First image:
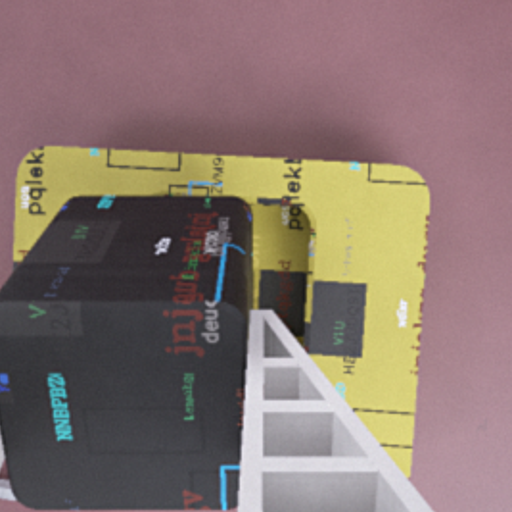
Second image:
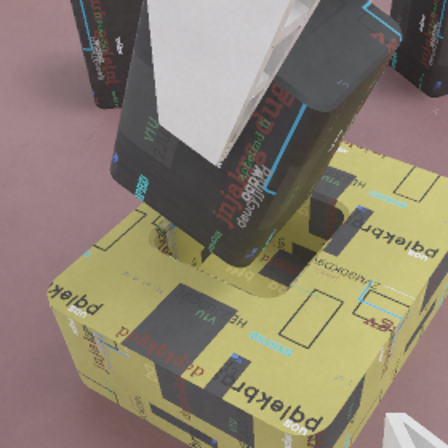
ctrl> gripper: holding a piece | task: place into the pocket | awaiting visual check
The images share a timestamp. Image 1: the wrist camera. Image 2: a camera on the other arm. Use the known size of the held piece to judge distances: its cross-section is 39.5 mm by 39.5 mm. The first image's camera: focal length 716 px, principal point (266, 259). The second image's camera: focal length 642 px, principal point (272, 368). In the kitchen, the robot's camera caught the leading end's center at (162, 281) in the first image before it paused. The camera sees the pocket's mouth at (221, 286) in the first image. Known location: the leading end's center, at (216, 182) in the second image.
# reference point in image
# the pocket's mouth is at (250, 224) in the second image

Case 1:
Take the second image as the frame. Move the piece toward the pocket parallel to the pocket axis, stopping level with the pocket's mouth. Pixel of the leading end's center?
(222, 243)
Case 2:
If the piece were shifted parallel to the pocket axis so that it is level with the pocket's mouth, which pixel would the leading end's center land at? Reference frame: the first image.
(179, 274)
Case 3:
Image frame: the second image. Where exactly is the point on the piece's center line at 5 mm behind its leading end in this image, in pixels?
(222, 167)
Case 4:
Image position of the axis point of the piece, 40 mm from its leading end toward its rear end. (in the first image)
(129, 388)
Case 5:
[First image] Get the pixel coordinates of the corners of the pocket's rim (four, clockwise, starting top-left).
(142, 195), (312, 205), (301, 377), (133, 365)
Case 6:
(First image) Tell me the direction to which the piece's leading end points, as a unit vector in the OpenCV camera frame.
[0.00, -0.42, 0.91]
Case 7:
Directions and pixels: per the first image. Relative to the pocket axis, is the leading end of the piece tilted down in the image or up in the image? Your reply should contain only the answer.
up
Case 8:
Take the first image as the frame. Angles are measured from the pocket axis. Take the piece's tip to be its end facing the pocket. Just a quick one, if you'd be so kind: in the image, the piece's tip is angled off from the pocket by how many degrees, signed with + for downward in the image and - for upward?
-22°
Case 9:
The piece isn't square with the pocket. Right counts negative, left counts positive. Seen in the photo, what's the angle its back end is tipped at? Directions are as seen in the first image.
-3°
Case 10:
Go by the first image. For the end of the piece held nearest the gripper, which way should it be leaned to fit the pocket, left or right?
left
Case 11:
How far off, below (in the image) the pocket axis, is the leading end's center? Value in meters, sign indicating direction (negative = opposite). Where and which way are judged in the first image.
-0.0029
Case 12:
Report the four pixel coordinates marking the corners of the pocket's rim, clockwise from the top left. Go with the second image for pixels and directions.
(145, 241), (231, 162), (351, 209), (273, 300)
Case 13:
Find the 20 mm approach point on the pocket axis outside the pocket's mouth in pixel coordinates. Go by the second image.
(248, 163)
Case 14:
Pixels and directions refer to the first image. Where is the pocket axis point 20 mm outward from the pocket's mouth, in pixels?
(210, 294)
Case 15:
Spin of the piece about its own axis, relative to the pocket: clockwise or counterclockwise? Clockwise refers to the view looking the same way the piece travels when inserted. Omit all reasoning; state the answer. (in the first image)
counterclockwise
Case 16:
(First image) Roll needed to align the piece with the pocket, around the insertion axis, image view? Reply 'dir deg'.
cw 3
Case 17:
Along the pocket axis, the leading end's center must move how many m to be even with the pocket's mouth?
0.0202 m
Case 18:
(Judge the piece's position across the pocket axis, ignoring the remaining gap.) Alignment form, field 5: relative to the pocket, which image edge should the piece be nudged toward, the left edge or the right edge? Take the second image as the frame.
Right edge
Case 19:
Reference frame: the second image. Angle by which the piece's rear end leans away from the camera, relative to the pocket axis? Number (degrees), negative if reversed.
-10
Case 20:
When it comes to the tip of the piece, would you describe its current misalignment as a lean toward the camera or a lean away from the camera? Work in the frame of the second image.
Away
